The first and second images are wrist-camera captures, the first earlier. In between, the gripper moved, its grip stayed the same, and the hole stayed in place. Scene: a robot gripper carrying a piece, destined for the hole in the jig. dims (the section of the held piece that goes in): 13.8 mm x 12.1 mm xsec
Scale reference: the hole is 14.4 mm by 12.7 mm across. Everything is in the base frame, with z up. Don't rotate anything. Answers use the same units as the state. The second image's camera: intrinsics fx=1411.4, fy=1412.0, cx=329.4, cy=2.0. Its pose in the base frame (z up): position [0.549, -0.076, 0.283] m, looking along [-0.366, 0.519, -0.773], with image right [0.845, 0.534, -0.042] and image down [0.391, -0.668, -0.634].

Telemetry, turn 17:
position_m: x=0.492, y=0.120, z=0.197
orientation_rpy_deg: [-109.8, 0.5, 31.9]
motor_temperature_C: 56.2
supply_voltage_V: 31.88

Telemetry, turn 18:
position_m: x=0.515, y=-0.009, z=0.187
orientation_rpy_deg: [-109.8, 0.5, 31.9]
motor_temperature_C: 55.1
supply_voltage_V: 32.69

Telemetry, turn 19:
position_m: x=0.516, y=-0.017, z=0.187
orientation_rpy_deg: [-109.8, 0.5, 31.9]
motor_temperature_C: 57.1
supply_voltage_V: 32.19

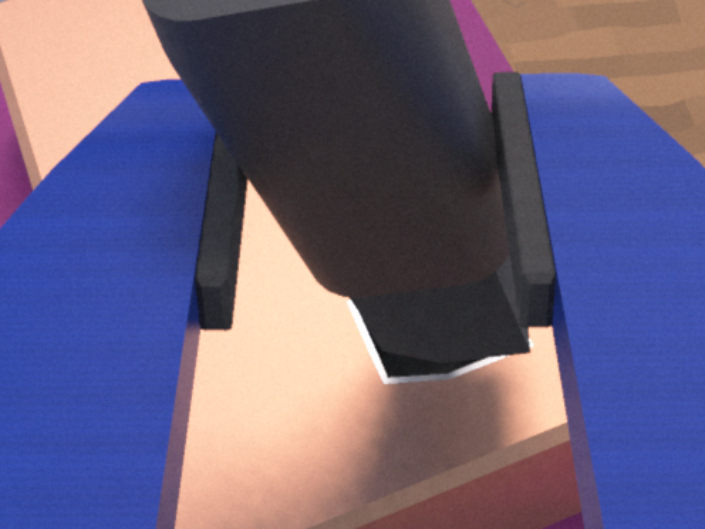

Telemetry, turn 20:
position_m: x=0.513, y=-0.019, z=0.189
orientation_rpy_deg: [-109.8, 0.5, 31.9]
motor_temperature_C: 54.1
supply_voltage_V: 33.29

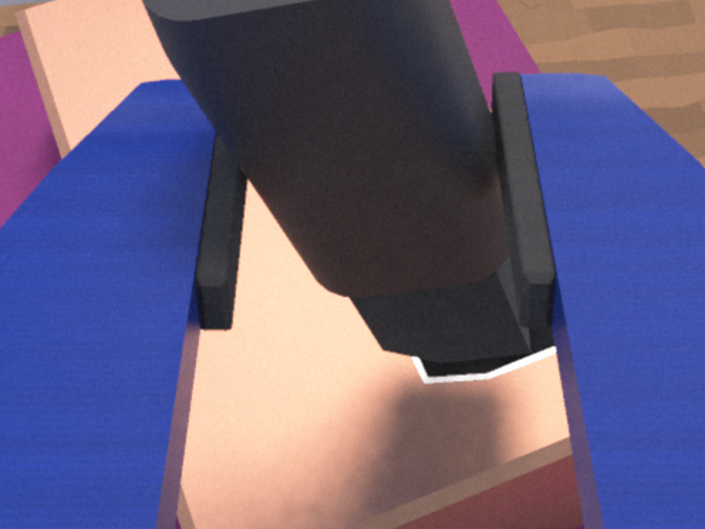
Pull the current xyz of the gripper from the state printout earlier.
x=0.513, y=-0.019, z=0.189

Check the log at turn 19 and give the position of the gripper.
x=0.516, y=-0.017, z=0.187
